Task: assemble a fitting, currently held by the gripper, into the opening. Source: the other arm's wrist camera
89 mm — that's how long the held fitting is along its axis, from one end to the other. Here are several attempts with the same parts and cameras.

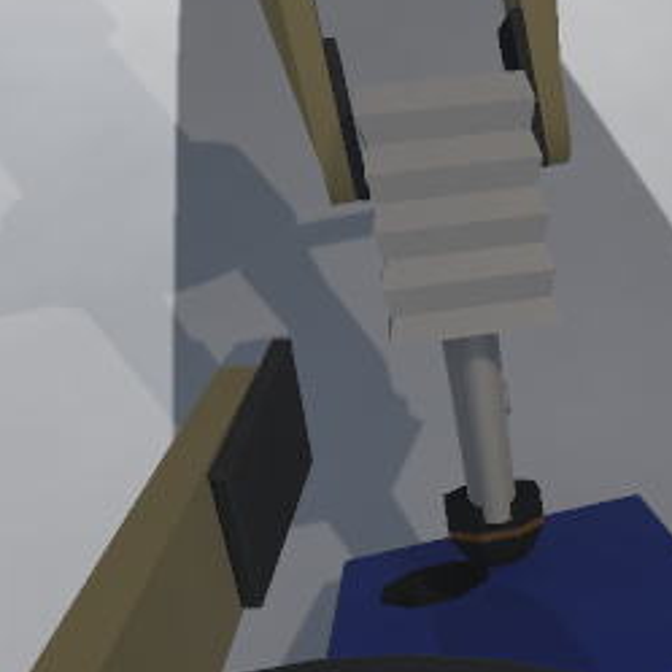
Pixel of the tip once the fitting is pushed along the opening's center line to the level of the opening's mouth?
[502, 566]

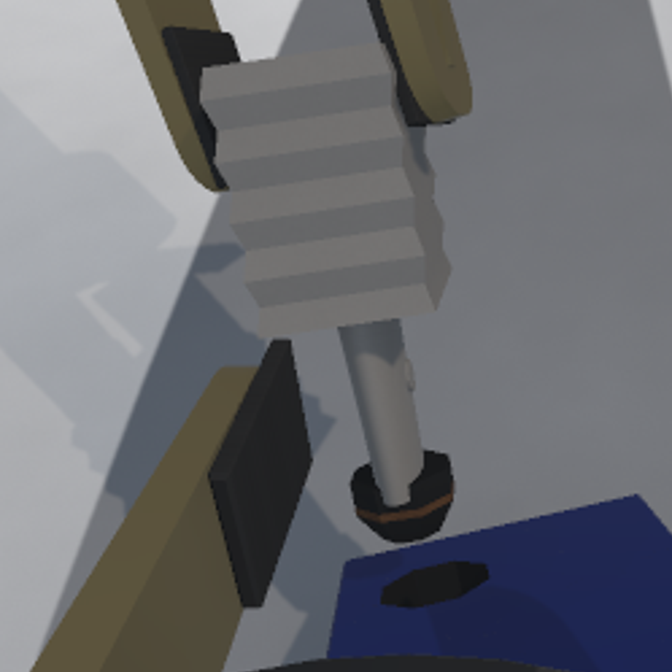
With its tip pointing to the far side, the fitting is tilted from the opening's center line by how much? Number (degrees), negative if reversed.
+7
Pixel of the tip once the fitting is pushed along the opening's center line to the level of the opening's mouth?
[424, 581]

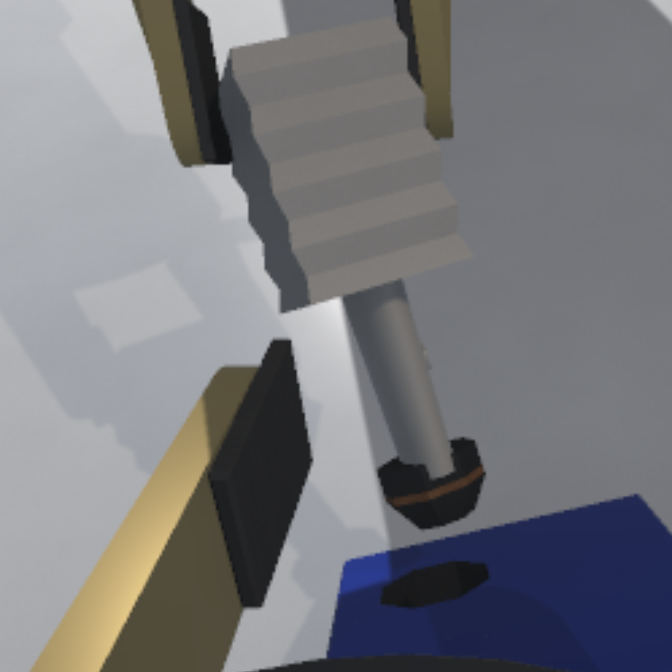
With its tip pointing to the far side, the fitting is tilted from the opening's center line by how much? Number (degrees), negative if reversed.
-3
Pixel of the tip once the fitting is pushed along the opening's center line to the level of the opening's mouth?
[458, 577]

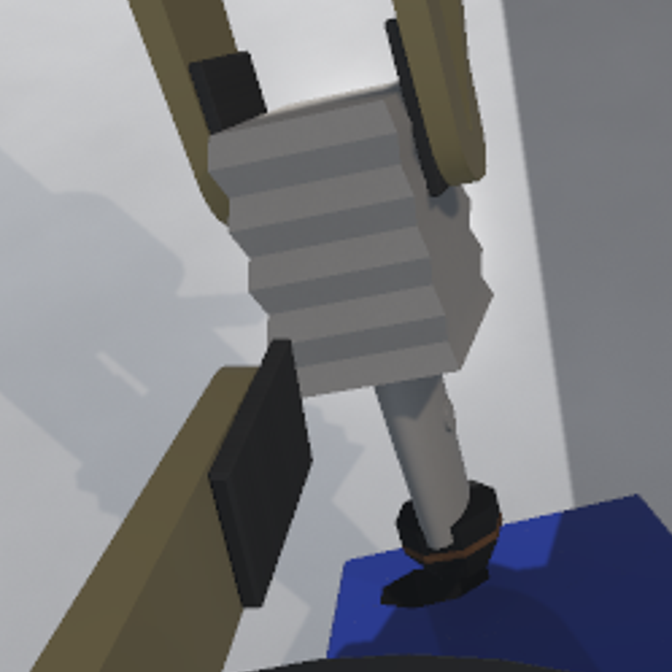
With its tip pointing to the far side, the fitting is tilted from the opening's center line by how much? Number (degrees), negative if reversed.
+10
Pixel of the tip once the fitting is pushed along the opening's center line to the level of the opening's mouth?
[465, 577]

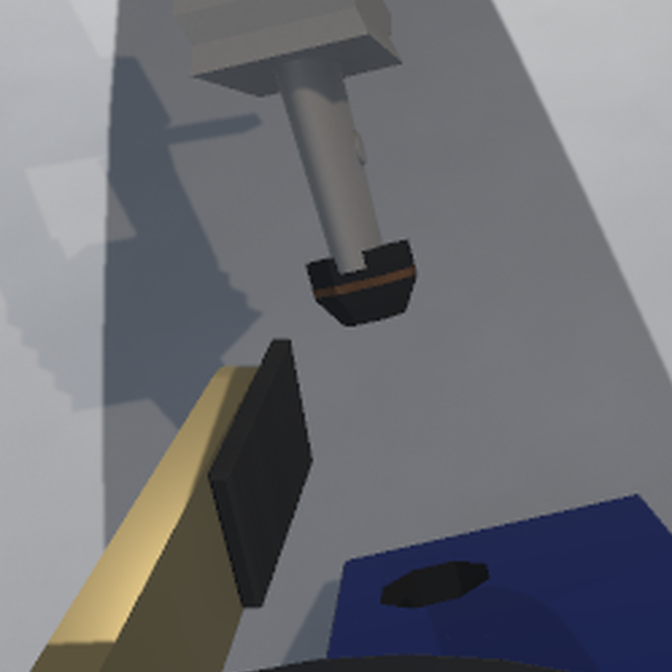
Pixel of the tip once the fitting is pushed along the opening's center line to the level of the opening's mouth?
[433, 578]

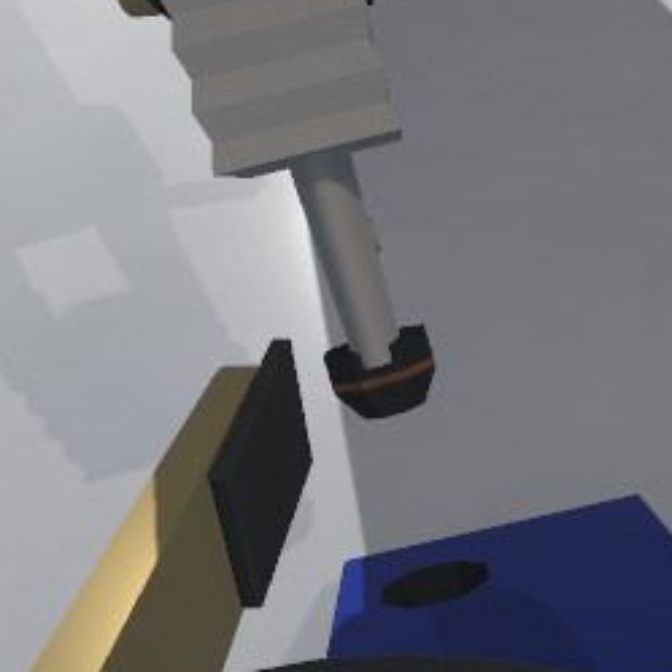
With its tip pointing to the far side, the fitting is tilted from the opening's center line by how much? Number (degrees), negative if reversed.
+2
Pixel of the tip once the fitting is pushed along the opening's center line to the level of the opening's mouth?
[436, 594]

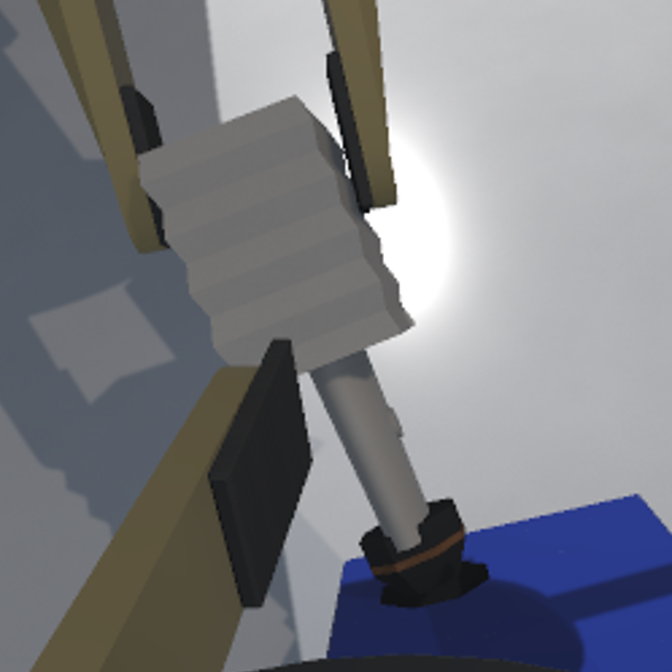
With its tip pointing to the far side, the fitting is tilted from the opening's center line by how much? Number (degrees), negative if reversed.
-5
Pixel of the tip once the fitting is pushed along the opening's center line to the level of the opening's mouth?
[434, 589]
